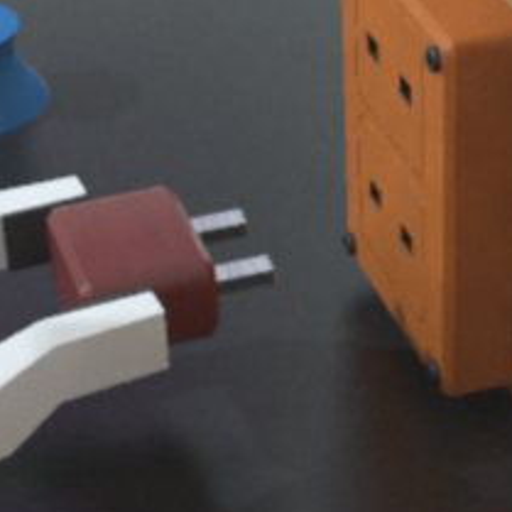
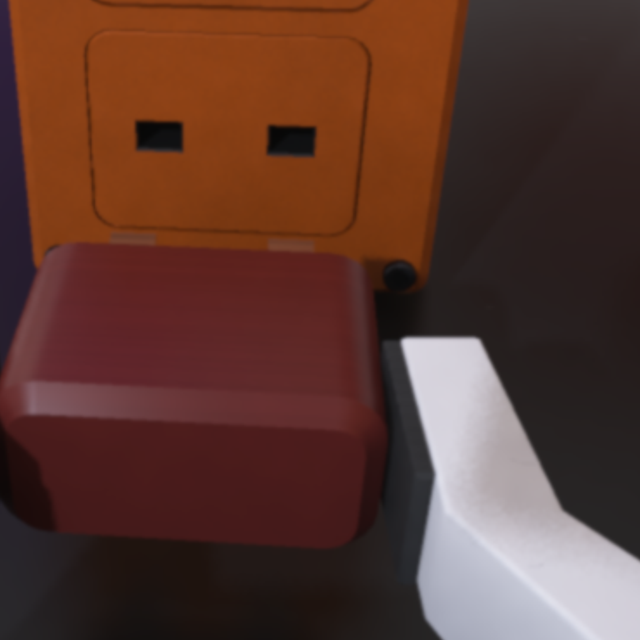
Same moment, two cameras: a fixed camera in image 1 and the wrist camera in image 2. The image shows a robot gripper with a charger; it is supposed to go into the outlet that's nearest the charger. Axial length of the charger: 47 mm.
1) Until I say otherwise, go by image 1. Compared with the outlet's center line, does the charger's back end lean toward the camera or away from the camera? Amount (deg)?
0°
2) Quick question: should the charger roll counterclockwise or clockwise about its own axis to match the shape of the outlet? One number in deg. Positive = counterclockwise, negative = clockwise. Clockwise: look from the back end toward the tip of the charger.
0
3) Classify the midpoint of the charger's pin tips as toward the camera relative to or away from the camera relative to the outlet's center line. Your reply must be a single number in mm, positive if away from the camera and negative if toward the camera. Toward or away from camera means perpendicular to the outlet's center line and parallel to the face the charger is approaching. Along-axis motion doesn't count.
0.0
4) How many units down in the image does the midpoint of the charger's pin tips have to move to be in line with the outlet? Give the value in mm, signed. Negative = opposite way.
0.0
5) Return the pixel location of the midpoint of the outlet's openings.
x=390, y=217
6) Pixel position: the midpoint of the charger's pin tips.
x=258, y=245
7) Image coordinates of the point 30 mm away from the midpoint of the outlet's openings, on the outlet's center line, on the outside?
x=272, y=242
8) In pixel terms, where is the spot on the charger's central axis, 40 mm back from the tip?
x=96, y=279
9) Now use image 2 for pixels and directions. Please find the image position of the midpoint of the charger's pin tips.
x=212, y=246
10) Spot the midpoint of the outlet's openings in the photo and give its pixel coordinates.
x=225, y=138
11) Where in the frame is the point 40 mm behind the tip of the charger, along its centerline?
x=189, y=437
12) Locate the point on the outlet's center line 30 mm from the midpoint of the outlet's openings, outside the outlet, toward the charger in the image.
x=213, y=232
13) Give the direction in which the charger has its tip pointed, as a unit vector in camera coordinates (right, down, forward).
[0.08, -0.57, 0.82]
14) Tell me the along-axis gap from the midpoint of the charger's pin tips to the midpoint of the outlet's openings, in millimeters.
33.7 mm
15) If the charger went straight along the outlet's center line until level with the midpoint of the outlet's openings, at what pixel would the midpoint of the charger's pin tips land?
x=225, y=138
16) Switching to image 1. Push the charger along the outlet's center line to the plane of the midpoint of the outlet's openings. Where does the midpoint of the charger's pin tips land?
x=390, y=217
